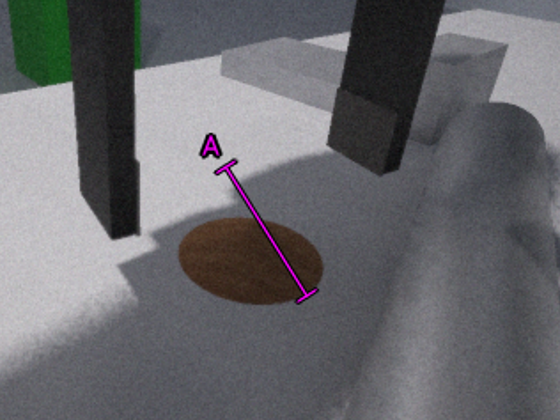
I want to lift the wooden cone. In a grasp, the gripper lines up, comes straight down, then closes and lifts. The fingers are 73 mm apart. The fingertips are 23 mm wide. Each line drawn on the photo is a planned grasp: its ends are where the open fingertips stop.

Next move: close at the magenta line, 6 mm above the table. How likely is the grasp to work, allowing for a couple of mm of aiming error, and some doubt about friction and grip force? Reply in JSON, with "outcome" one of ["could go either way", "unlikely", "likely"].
{"outcome": "unlikely"}
